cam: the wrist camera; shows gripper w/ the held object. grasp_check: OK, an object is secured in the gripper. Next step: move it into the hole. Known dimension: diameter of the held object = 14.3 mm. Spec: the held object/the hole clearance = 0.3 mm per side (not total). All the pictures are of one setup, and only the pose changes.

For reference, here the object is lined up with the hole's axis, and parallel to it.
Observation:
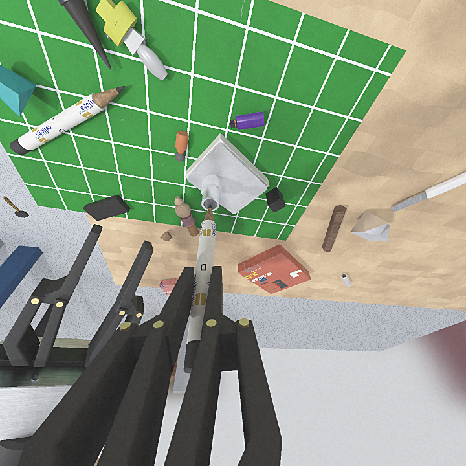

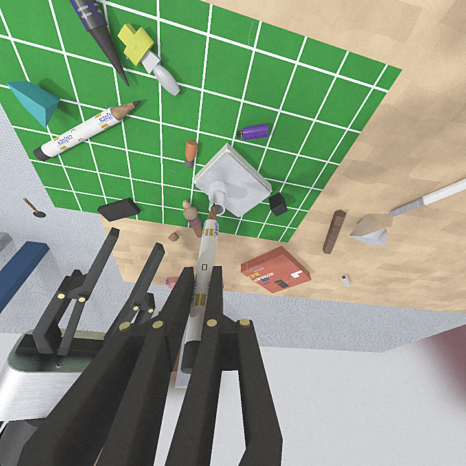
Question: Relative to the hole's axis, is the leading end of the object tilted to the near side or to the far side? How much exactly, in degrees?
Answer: Near side, 1 deg

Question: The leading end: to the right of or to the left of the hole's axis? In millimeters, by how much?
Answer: Left, 3.7 mm

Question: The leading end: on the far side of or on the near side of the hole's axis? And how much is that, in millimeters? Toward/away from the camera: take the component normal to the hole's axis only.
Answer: Near side, 15.4 mm

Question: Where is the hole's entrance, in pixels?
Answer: [217, 209]

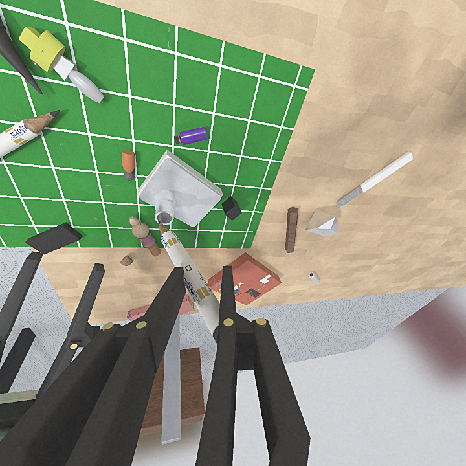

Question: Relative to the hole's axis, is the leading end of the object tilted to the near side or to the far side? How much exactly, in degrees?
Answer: Far side, 8 deg

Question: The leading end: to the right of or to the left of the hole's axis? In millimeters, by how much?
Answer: Left, 5.5 mm

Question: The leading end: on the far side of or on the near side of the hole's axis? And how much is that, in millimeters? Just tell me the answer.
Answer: Far side, 2.5 mm

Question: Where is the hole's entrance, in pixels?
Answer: [164, 218]

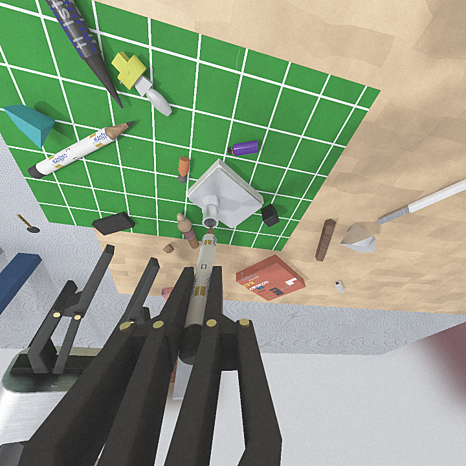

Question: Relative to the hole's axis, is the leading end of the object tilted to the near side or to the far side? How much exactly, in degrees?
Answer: Far side, 17 deg

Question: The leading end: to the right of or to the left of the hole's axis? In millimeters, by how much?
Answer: Right, 1.6 mm

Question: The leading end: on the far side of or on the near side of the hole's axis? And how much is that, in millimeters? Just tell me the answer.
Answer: Near side, 2.0 mm

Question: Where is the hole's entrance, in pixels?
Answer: [210, 222]

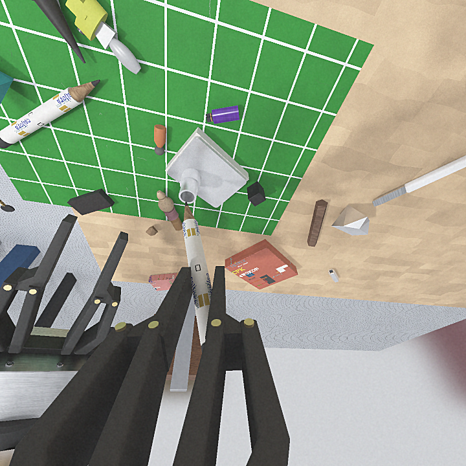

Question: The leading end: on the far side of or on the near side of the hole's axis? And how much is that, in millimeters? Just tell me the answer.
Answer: Near side, 3.3 mm

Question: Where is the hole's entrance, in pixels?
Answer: [187, 196]

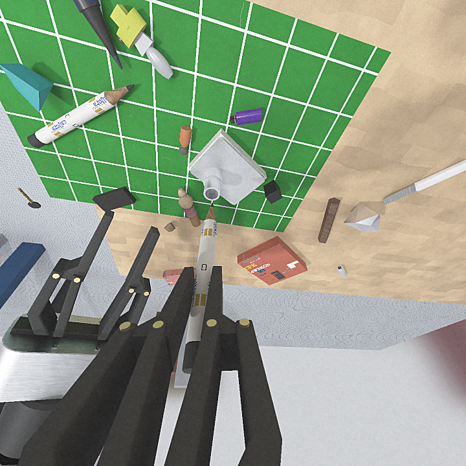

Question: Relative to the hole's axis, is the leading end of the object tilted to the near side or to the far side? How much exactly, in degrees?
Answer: Near side, 1 deg

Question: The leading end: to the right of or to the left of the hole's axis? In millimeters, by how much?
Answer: Right, 1.6 mm

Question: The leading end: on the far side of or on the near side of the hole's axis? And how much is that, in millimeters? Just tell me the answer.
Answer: Near side, 5.6 mm

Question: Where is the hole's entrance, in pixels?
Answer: [211, 194]

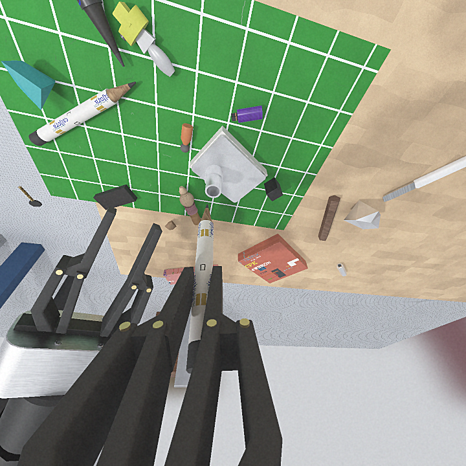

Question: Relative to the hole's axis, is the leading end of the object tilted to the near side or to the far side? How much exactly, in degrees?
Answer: Far side, 1 deg

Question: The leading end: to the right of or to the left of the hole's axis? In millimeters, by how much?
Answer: Left, 5.2 mm

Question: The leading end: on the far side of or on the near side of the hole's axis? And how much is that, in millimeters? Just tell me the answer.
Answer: Near side, 1.4 mm

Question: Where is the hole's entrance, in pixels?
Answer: [213, 191]

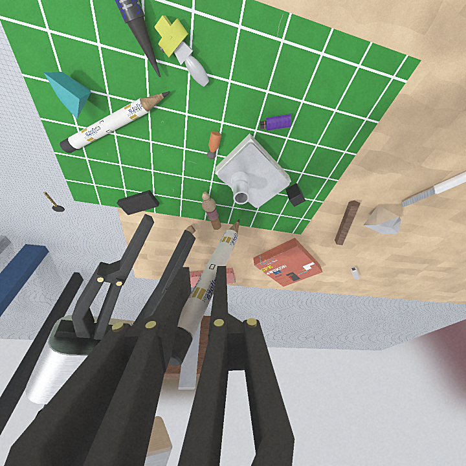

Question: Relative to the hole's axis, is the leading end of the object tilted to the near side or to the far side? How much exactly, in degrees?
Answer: Far side, 13 deg

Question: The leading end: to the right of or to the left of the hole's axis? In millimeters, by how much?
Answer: Left, 4.1 mm

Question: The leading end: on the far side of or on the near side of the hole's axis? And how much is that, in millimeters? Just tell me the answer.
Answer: Far side, 7.8 mm

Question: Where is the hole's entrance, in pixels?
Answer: [241, 198]
